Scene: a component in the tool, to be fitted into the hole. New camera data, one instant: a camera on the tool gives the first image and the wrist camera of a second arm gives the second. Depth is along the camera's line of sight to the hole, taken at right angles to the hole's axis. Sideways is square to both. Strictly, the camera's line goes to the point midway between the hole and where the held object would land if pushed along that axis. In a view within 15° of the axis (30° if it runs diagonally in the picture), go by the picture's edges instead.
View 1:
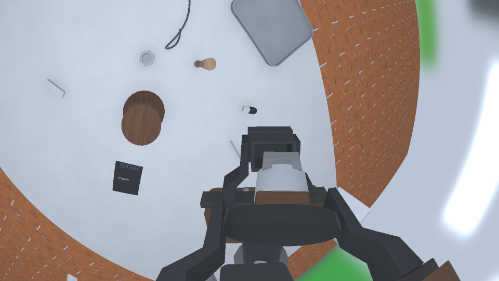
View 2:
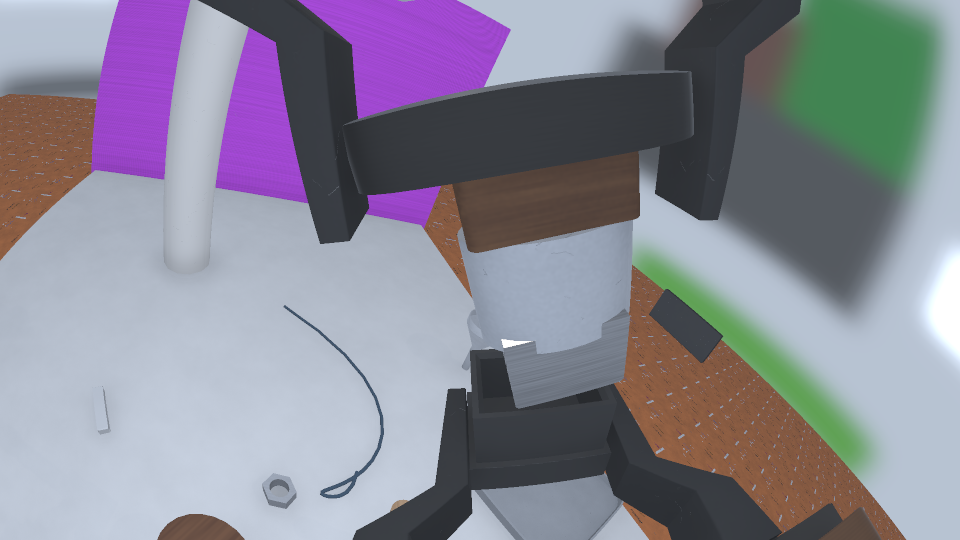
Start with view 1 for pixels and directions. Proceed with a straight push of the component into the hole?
Not yet. Tilt the component's tail end 11° right and 2° closer to the camera, pivoting on its tip. Twist it 3° clockwise, as seen from its tail end. Move the component 3.5 mm left and 3.1 mm closer to the camera. Then guide it straight in.
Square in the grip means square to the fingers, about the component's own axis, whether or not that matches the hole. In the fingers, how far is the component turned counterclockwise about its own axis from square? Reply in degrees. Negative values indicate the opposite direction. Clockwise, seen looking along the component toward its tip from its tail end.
0
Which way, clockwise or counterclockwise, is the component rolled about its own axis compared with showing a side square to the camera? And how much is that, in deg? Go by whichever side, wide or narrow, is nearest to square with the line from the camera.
Clockwise, 4°
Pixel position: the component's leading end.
(280, 161)
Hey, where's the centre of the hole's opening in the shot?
(273, 157)
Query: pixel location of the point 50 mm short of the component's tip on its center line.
(282, 229)
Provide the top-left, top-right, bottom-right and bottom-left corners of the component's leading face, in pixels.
(264, 151), (297, 152), (295, 169), (264, 169)
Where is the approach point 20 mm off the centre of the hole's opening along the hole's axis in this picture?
(279, 175)
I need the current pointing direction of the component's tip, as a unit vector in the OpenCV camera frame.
[0.12, -0.49, 0.87]
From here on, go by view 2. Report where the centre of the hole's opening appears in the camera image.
(538, 376)
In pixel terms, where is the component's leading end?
(561, 370)
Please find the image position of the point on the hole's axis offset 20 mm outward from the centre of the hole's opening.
(543, 291)
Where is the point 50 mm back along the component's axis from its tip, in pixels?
(532, 105)
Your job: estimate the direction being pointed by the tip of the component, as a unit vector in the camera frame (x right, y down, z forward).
[0.19, 0.84, 0.50]
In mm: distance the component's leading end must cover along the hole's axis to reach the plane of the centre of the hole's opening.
2.4 mm
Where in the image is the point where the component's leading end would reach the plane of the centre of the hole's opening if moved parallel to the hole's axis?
(559, 379)
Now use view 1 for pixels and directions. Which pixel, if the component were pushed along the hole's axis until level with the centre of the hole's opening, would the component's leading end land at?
(280, 159)
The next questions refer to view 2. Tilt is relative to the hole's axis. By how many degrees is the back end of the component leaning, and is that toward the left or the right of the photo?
7°, toward the left.
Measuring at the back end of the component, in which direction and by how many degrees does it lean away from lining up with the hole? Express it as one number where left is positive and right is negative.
+7°
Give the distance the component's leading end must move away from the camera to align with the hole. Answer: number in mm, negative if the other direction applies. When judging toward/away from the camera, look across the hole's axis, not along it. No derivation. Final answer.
0.4
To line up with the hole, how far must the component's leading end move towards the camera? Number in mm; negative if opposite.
-0.4
